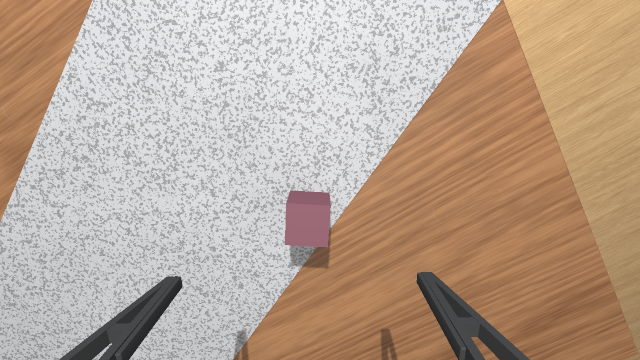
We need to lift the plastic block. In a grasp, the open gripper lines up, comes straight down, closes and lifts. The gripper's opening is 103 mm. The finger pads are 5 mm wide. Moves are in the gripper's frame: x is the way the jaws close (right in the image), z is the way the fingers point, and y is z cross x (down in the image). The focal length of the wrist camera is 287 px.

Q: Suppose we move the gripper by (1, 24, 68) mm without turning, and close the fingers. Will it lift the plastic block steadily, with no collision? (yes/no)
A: no
